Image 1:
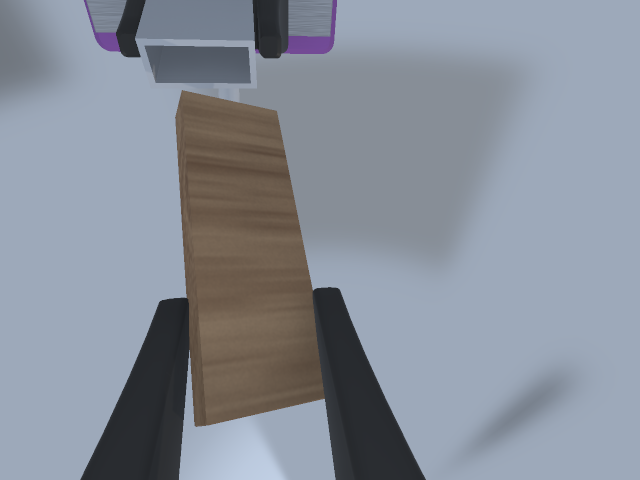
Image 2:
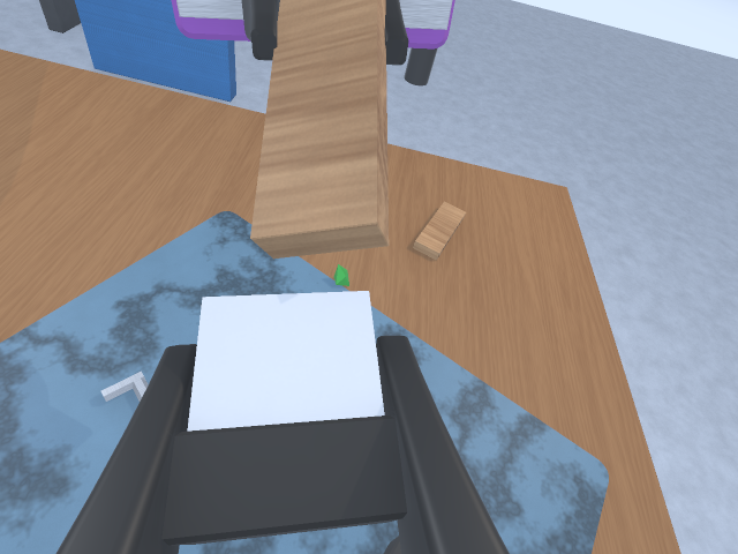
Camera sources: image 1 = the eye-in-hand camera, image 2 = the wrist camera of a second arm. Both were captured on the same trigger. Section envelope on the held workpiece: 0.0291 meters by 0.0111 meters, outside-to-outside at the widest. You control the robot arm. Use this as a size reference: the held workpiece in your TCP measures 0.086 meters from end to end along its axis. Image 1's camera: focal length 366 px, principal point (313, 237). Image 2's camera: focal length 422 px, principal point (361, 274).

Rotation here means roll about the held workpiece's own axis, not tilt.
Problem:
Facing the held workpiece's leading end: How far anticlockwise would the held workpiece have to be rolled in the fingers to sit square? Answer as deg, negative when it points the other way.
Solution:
-22
